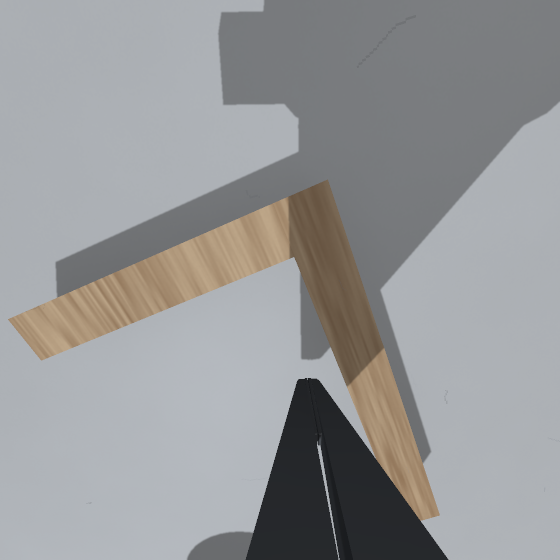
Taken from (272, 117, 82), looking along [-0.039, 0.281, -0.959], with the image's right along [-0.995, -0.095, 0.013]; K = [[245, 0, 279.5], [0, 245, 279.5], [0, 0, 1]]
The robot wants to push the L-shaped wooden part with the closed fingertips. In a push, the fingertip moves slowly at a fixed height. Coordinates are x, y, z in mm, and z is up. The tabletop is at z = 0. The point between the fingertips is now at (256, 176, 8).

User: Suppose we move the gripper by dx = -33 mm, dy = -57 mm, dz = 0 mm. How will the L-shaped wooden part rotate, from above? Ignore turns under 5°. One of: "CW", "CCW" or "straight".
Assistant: CCW

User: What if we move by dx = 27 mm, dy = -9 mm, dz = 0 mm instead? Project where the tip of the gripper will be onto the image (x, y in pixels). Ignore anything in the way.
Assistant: (232, 354)

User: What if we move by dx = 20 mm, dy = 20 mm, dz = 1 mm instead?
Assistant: (249, 425)
